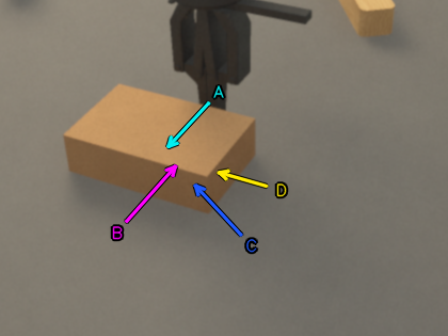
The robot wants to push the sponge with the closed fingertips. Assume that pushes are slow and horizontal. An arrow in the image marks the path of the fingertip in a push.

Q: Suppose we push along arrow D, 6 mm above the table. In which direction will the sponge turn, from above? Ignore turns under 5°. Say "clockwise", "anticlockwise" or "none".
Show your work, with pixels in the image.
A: The push goes from (266, 186) to (219, 172).
In the image, it goes mostly left.
The center of mass is at (161, 145). Projected to the push's height, it's at (162, 156).
The push's line passes through the center of mass.
Pushing left, through the center of mass, slides it with almost no turn.
Answer: none
